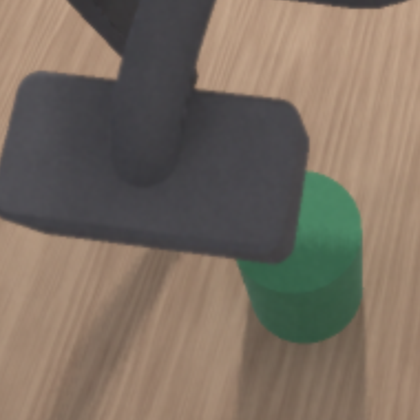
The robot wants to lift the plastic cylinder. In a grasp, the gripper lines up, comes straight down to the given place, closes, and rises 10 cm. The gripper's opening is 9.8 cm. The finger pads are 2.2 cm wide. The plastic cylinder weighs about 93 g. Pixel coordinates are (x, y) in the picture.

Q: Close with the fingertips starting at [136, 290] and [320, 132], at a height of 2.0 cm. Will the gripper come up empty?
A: Yes.
